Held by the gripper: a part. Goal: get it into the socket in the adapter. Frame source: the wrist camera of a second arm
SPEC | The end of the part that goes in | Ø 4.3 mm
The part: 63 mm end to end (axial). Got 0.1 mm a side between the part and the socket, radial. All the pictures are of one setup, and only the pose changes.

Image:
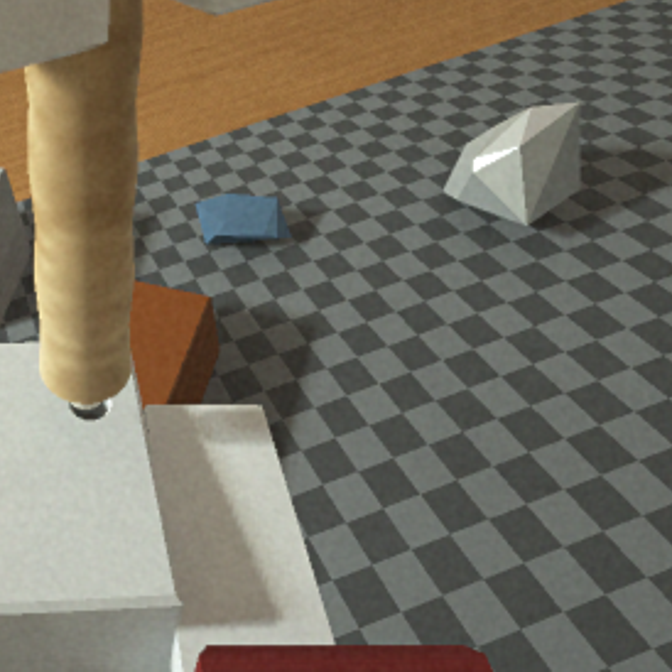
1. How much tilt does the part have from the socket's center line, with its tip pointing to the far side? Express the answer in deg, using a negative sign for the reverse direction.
2

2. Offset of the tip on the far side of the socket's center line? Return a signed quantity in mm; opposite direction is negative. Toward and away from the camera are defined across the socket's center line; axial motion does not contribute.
-1.6

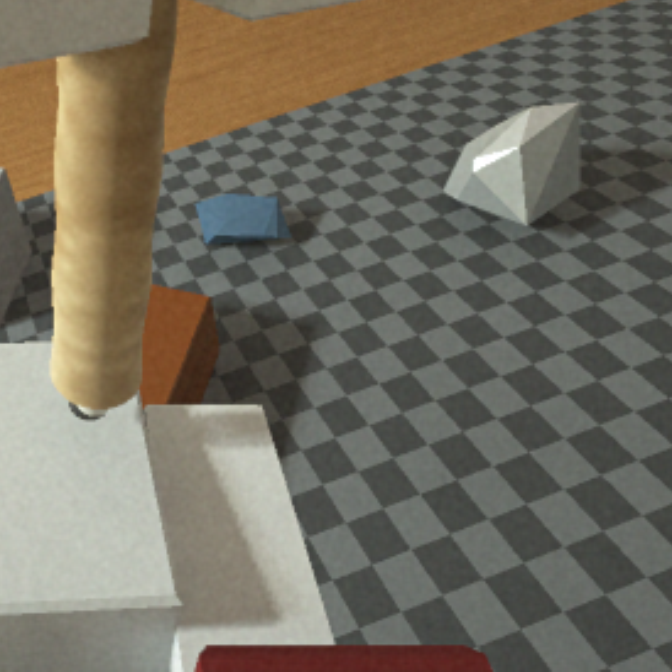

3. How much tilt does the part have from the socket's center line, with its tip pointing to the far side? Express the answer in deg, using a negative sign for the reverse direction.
0

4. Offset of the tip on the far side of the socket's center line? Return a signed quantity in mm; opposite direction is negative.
-1.9

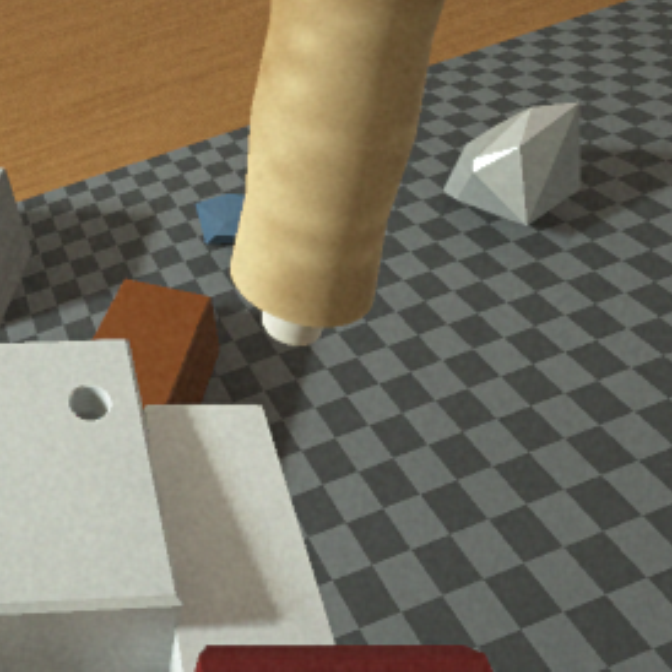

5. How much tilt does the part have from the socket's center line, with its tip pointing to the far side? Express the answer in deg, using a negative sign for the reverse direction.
-1

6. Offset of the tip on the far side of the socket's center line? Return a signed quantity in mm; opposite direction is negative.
-11.8

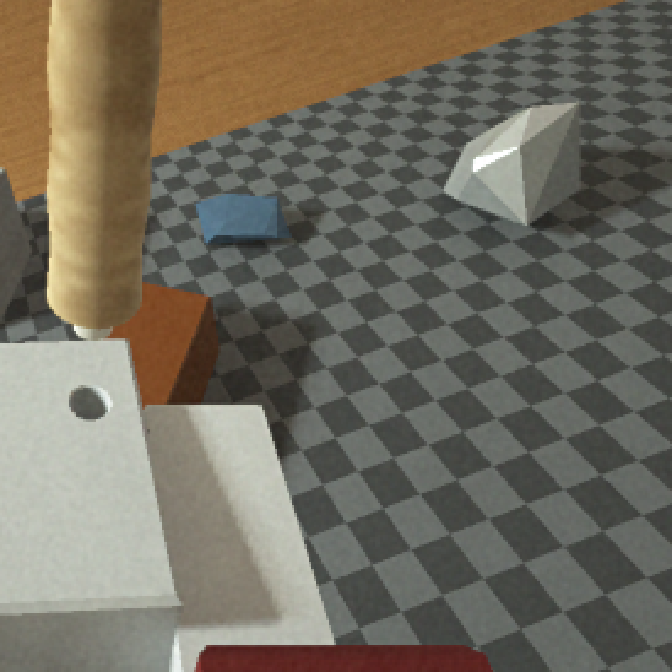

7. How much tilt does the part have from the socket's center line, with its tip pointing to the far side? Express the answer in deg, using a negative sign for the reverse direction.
0

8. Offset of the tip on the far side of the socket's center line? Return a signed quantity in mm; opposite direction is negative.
0.0

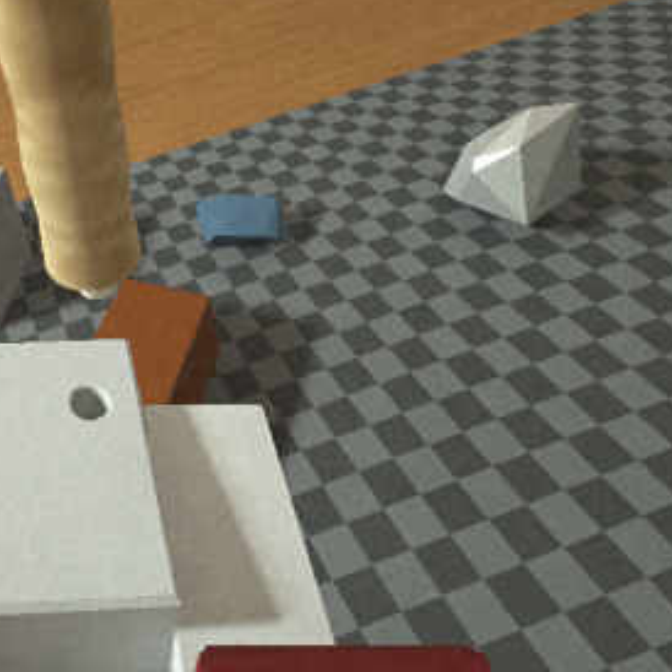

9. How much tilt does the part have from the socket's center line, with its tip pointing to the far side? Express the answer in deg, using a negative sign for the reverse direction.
7

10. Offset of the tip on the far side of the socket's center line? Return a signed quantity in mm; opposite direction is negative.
1.2

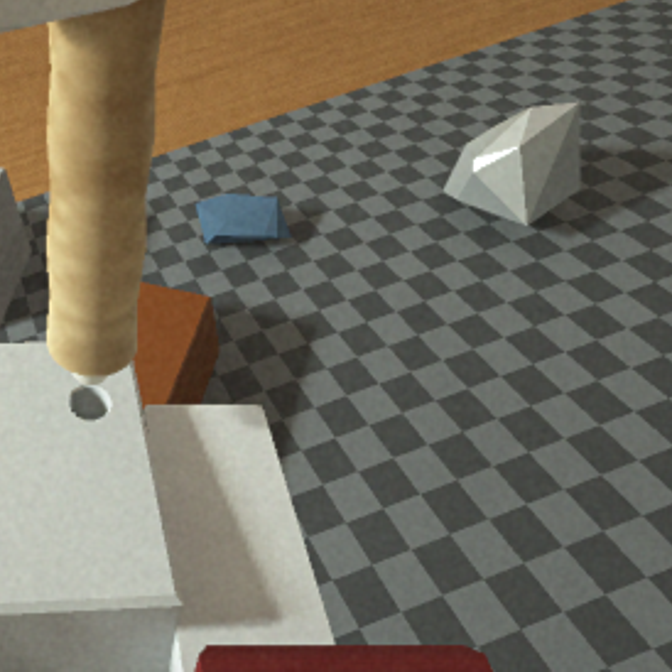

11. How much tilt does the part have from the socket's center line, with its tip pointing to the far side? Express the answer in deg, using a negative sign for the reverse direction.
0

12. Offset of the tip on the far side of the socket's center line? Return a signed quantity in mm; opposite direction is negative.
0.1

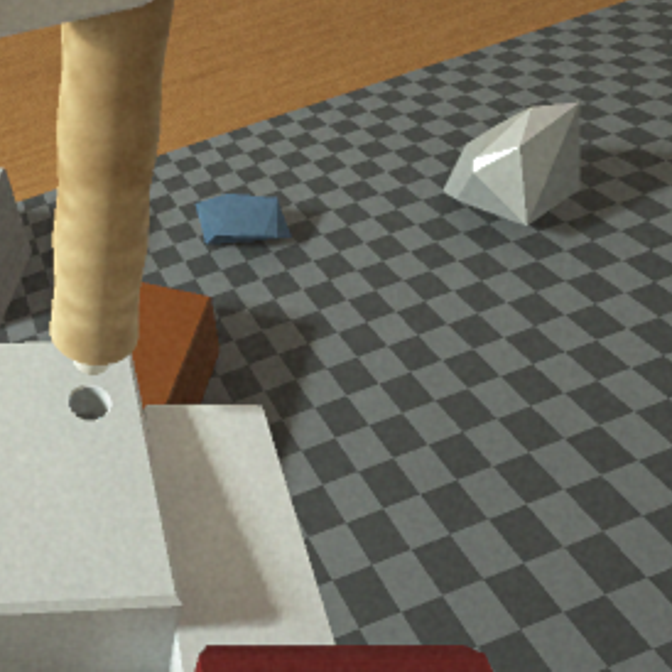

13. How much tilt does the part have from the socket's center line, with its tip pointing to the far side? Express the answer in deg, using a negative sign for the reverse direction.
-1

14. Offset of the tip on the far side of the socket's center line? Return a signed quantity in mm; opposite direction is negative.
2.3

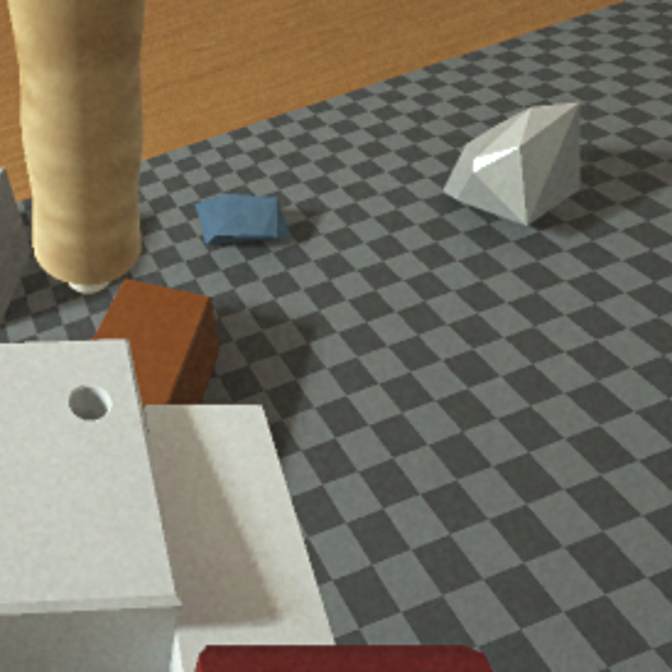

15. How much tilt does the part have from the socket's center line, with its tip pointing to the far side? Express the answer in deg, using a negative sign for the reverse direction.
8

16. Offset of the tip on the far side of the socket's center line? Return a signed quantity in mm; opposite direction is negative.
-3.5
